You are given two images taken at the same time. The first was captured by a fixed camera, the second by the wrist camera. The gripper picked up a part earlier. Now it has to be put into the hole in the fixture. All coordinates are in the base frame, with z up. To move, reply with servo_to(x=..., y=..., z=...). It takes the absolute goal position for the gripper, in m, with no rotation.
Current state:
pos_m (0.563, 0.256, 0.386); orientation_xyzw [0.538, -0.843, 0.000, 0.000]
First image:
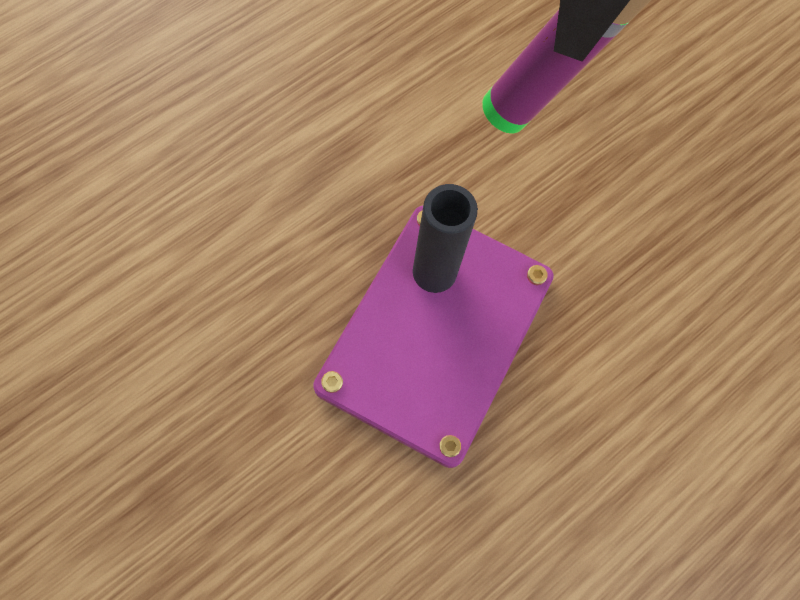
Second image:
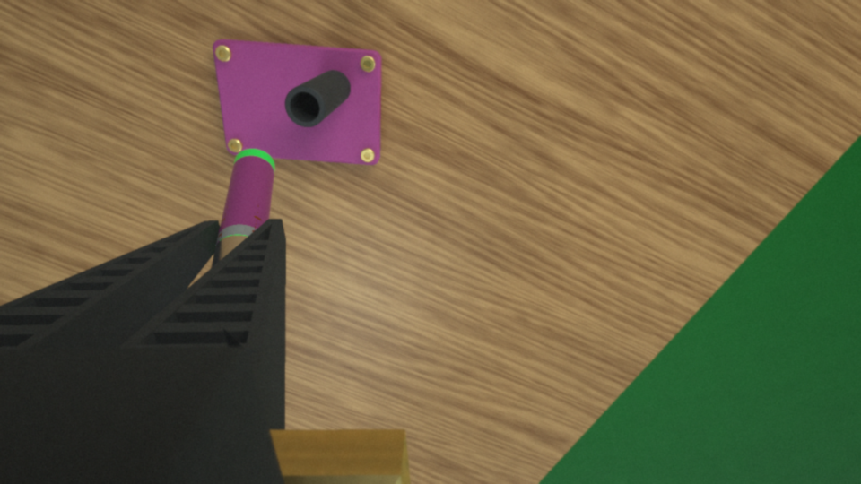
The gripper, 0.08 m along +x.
servo_to(x=0.643, y=0.256, z=0.386)
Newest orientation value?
[0.538, -0.843, 0.000, 0.000]
